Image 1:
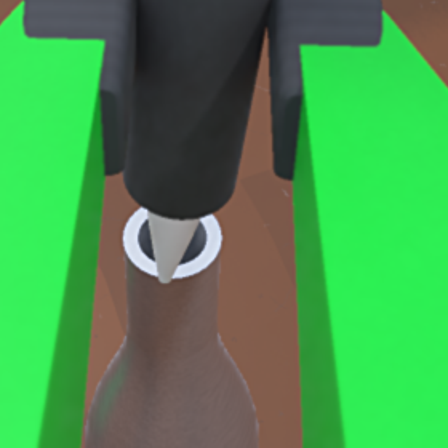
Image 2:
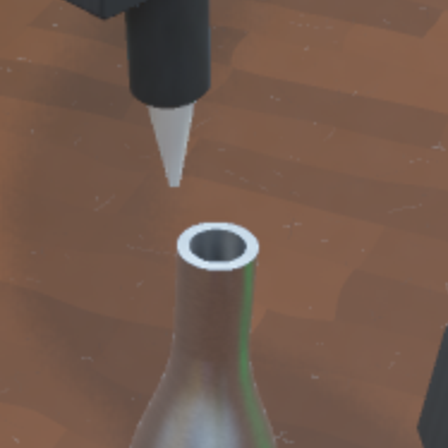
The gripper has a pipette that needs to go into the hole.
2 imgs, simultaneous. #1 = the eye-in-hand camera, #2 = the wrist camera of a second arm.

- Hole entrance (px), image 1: x=172, y=236
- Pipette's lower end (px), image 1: x=164, y=277
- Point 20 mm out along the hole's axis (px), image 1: x=172, y=138
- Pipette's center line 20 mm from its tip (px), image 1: x=179, y=174
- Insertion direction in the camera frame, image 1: [-0.02, 0.76, 0.65]
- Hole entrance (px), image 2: x=217, y=245
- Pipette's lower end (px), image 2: x=174, y=184
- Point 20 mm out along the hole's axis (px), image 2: x=224, y=143
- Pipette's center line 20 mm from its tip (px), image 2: x=170, y=84
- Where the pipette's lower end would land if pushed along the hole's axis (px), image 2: x=173, y=215
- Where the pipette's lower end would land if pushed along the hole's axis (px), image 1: x=165, y=307
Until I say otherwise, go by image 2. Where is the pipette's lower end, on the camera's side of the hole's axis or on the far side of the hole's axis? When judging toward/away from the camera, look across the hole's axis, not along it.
Far side
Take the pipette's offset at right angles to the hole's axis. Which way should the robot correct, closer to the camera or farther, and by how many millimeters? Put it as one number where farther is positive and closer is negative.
-8.2 mm
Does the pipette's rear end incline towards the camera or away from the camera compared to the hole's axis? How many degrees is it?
3.4 degrees towards
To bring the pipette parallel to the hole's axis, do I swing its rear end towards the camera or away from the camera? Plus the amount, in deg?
3.4 degrees away
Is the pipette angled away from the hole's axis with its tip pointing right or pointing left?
Right
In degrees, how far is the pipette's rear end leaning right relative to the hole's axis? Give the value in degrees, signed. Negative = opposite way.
-3.8
